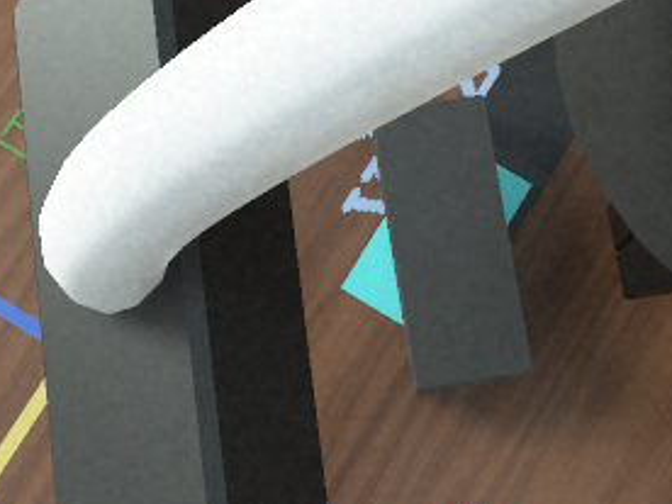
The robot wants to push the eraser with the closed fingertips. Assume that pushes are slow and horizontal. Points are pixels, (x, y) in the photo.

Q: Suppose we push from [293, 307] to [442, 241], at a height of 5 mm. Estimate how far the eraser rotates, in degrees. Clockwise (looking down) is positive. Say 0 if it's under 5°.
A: 0
